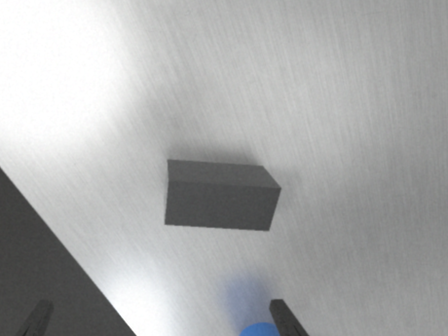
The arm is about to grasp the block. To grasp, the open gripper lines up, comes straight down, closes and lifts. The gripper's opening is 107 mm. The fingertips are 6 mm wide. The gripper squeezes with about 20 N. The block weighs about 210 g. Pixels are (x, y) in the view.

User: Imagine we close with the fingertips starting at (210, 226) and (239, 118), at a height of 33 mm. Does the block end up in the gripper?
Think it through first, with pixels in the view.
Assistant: Way in: clear.
The fingers overlap it by 22 mm from their tips.
Width at the pads: 44 mm
Once gripped, the pads press on it head-on.
Weight: about 210 g
Center of mass: (216, 193), 2 mm horizontally from the middle of where it's gripped
The pads can hold that.
Answer: Yes.
